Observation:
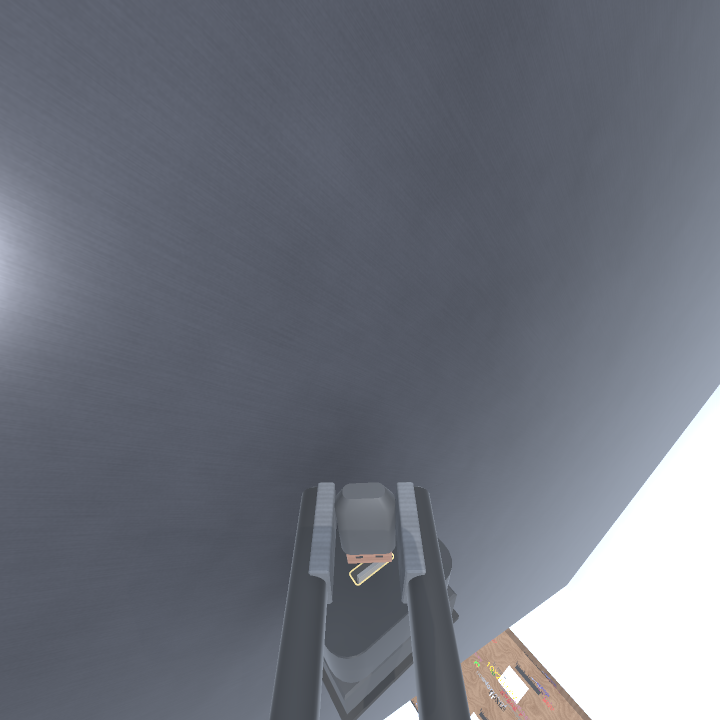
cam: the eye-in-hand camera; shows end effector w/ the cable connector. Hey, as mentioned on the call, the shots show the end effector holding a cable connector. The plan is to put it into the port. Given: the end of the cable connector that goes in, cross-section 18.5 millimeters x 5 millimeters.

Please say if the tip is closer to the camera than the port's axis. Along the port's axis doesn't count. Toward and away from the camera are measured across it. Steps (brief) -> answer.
Tip at [369, 556], port at [372, 564]
Gap along the axis ≈ 4.2 mm
Pushed straight in, it lands at [369, 561]
Its miss has a component of 3.0 px farther from the camera
Scale that way ≈ 2.43 px/mm
Offset = 3.0 / 2.43 = 1.2 mm
=> No
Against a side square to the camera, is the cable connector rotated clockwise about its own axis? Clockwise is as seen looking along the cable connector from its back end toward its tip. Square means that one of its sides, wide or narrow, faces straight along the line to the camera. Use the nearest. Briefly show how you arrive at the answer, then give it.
Across its tip, its midline runs from [347, 557] to [391, 556]
Square to the camera, that would run from [347, 559] to [391, 554]
So it's rolled about 4° clockwise
=> Yes
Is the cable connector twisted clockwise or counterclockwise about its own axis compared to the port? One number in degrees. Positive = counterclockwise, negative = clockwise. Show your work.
Across its tip, its midline runs from [347, 557] to [391, 556]
Matched to the port, that would run from [351, 570] to [386, 543]
So it's rolled about 35° clockwise
=> -35
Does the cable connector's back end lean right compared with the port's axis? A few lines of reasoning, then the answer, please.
Tip at [369, 556]
30 mm back along its center line: [366, 516]
If it were straight, that would be at [368, 515]
The difference has a component of 2.4 px left
At about 2.69 px/mm, that's 2.4 / 2.69 = 0.9 mm
Its back end leans asin(0.9 / 30) = 2° that way, so its tip points right
=> No
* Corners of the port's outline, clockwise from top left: [349, 573], [385, 546], [393, 556], [357, 585]
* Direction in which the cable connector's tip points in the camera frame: [0.06, 0.81, 0.58]
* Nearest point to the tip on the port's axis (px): [371, 559]
